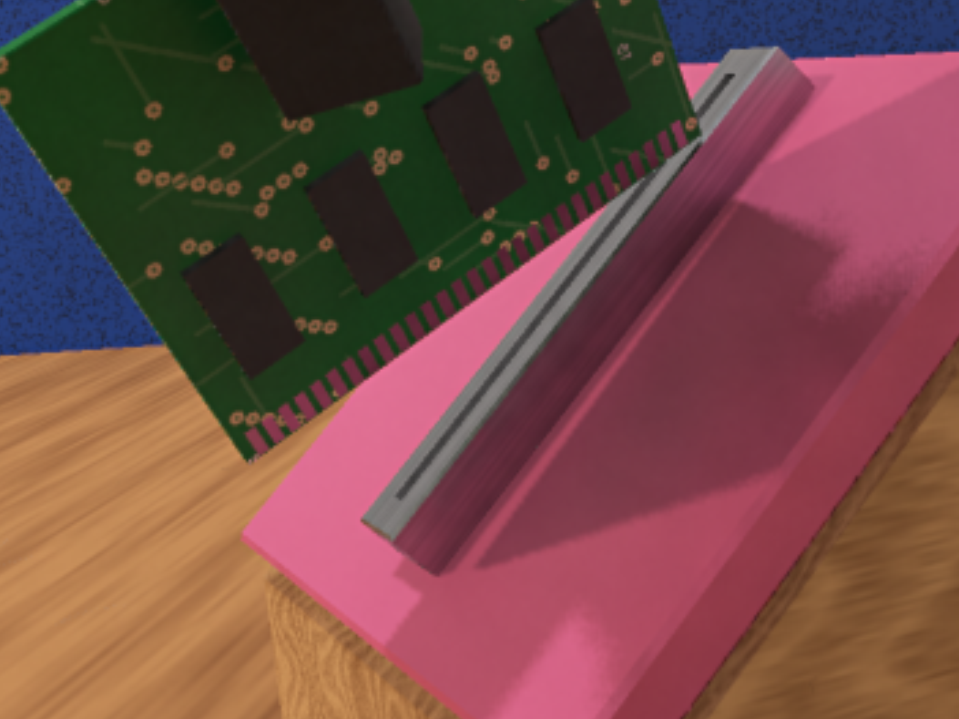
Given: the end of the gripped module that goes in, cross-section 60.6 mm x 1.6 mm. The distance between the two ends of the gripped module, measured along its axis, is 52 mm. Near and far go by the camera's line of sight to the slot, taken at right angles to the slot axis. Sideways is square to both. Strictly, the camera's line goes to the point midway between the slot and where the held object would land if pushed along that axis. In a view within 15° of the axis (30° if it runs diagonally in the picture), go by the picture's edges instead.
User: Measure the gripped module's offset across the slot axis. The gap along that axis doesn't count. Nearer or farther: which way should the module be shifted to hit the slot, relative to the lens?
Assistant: Farther

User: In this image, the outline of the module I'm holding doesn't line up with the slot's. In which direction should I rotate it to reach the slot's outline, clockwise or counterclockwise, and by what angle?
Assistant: Counterclockwise, 5.8°.

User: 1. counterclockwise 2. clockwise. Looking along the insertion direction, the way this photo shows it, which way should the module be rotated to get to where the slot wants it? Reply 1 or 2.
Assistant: 1

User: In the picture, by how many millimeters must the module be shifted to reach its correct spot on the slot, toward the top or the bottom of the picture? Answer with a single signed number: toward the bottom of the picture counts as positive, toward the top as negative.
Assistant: -7.3 mm

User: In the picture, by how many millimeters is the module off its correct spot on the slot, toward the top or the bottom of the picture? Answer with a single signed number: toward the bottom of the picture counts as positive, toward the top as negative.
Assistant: +7.3 mm

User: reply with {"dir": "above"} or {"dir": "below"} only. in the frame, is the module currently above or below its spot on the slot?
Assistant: {"dir": "below"}

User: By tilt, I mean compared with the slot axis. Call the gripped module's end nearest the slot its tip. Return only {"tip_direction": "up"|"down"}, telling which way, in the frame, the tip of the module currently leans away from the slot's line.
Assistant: {"tip_direction": "down"}

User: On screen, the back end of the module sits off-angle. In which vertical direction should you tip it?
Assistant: Down

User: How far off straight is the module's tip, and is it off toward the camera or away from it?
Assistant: 23.6°, away from the camera

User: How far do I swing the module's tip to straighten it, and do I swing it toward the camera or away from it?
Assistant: 23.6°, toward the camera
